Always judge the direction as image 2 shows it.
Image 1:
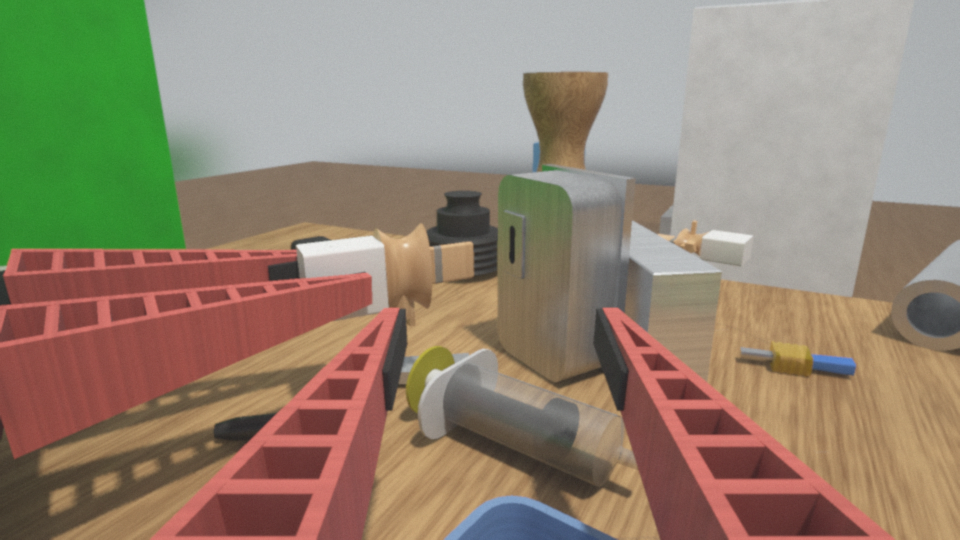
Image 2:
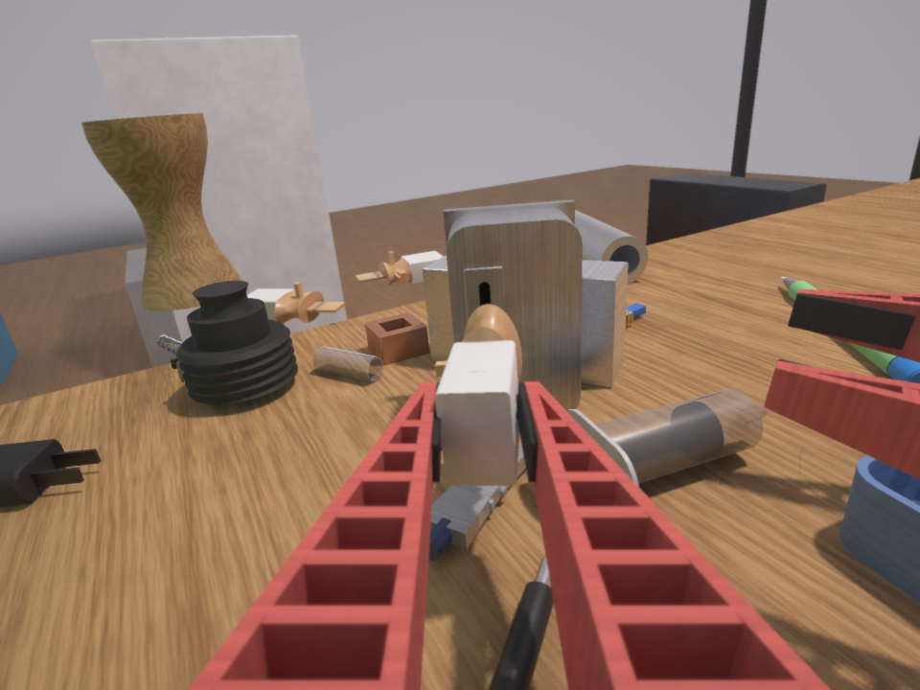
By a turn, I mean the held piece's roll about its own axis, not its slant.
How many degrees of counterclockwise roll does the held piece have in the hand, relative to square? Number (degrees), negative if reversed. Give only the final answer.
6.0
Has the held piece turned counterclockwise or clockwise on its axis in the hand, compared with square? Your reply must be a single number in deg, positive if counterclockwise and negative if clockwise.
6.0
